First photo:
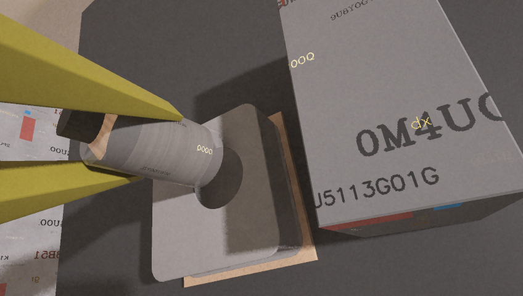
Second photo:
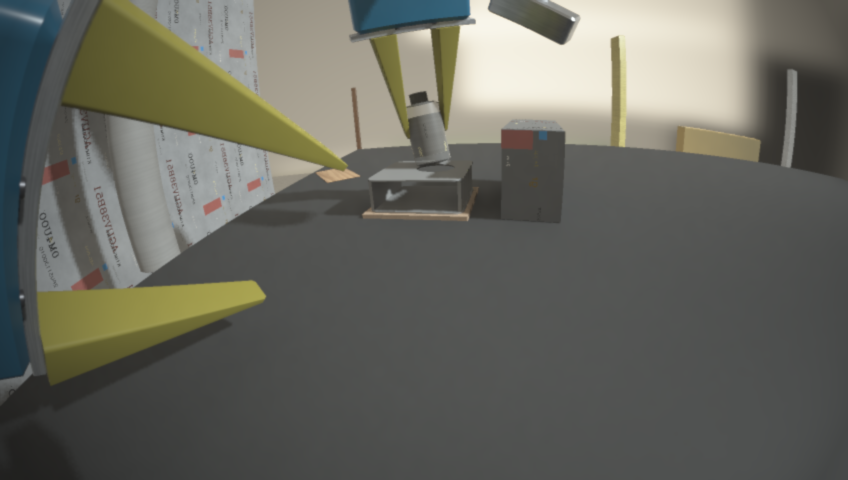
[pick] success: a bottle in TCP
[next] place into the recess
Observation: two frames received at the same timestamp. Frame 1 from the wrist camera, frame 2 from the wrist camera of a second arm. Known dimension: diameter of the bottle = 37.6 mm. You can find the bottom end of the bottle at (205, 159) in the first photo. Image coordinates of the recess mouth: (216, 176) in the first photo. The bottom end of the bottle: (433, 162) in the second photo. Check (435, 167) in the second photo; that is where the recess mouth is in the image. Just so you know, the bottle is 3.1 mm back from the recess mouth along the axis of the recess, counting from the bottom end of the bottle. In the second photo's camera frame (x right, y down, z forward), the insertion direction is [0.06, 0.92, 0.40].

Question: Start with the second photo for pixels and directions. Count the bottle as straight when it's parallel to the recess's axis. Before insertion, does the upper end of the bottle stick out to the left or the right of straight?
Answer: left
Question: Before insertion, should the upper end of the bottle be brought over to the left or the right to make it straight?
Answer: right
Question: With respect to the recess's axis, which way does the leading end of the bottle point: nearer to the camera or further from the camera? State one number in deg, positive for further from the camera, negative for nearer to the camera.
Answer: -5
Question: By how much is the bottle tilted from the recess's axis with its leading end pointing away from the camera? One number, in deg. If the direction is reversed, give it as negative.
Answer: -5
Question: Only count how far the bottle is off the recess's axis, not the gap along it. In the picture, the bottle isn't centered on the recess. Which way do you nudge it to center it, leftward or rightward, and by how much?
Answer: Rightward, 2.0 mm
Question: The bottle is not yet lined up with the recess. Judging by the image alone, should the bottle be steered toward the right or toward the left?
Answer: Toward the right
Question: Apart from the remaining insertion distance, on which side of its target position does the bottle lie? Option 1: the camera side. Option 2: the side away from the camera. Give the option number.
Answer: 2
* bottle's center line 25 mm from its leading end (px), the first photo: (169, 147)
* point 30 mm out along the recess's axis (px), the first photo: (180, 164)
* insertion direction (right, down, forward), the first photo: [0.48, 0.31, 0.82]
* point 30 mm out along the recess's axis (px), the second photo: (434, 138)
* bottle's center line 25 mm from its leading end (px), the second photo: (428, 139)
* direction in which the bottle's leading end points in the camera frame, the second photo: [0.22, 0.92, 0.31]
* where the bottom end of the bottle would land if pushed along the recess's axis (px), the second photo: (433, 165)
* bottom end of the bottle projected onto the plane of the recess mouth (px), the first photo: (208, 160)
